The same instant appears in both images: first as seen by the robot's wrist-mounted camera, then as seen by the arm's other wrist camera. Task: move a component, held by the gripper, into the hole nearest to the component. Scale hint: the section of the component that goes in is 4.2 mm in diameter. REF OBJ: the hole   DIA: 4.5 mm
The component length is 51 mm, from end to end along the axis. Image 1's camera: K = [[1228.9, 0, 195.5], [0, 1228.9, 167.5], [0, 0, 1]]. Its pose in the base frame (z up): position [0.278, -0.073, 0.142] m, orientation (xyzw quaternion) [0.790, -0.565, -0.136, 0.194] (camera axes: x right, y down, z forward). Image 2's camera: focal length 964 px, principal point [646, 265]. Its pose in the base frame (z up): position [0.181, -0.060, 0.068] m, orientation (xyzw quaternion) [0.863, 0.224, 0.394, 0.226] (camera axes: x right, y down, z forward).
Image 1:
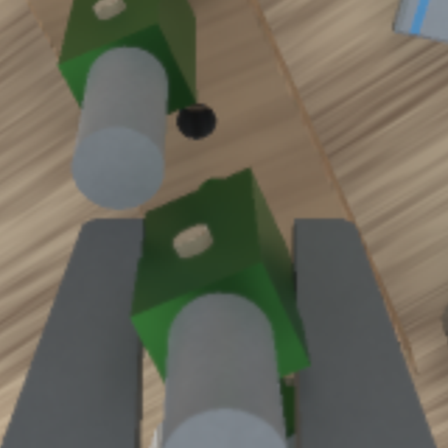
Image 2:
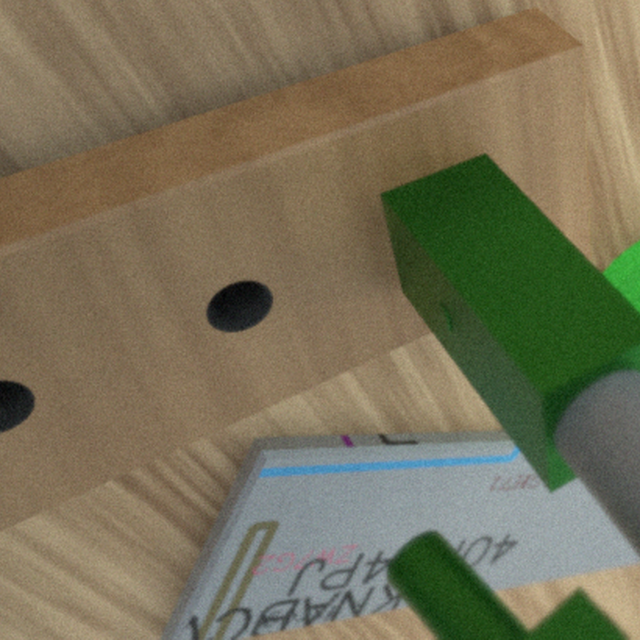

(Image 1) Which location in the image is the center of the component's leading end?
[216, 196]

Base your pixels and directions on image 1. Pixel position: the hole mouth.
[196, 121]

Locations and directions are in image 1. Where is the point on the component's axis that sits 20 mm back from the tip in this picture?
[218, 271]

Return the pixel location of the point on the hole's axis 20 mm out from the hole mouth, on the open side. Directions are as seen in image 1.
[197, 203]

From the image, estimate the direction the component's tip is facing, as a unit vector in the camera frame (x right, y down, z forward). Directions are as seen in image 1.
[0.01, -0.29, 0.96]

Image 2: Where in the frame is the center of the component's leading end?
[413, 555]

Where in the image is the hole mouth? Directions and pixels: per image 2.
[240, 306]

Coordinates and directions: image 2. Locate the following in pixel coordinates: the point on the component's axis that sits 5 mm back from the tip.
[463, 612]

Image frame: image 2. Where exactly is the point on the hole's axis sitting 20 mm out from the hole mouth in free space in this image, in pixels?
[347, 499]

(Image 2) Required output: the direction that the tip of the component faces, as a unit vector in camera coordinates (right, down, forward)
[-0.71, -0.54, 0.46]

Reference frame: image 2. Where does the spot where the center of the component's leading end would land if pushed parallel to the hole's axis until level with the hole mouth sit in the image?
[276, 322]

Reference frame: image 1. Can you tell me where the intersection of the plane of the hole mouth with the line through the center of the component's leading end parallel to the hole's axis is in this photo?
[212, 98]

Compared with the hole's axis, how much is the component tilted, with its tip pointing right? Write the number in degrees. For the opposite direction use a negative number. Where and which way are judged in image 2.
-9.4

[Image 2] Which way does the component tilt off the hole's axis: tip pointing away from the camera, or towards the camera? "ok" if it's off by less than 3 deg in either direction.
Towards

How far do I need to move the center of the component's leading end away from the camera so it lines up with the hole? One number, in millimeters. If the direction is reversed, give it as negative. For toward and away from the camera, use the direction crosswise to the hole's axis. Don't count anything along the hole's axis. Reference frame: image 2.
-3.1

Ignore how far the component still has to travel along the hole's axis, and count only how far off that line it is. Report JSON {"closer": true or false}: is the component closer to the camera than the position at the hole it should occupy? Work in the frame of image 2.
{"closer": false}

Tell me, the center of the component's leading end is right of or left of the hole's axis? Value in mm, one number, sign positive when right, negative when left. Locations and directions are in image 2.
1.7

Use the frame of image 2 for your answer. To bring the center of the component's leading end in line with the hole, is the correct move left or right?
Left

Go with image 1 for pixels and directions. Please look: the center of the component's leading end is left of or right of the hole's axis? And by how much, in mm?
2.0 mm right

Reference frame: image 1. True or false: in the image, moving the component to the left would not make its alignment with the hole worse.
True
